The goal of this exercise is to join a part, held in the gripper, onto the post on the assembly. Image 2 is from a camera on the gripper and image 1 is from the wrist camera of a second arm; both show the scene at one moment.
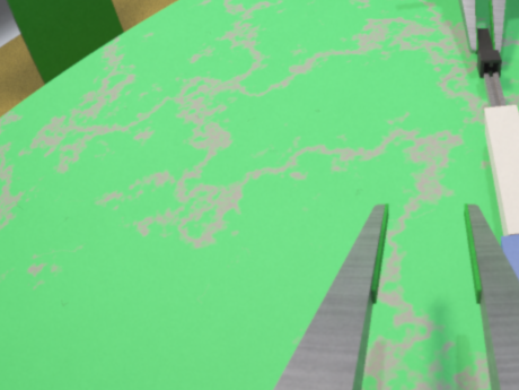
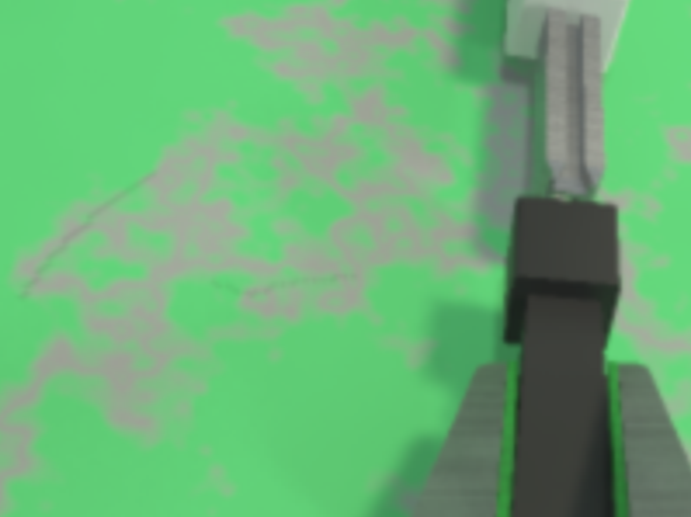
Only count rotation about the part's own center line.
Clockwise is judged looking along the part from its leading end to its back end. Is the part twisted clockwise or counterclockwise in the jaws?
Counterclockwise
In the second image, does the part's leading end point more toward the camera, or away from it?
Away
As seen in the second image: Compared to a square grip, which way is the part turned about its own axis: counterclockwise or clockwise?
Clockwise
